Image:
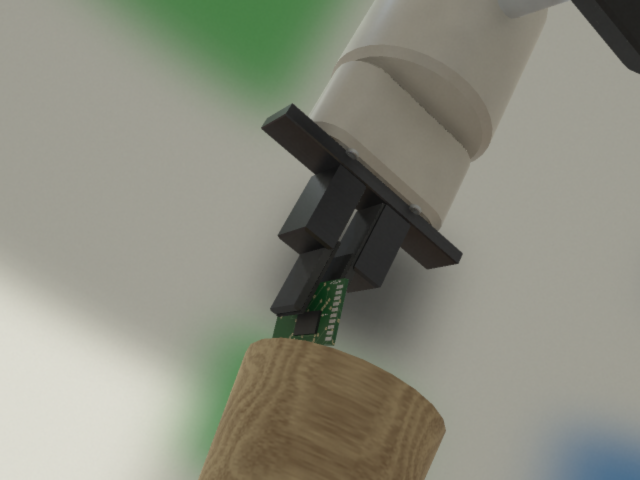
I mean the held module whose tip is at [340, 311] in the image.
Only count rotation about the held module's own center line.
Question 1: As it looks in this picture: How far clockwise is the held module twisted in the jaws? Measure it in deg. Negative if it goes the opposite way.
-16
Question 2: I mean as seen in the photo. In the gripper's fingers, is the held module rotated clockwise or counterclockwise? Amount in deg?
16° counterclockwise
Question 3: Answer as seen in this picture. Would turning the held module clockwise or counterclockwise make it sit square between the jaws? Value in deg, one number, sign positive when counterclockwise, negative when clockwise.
-16
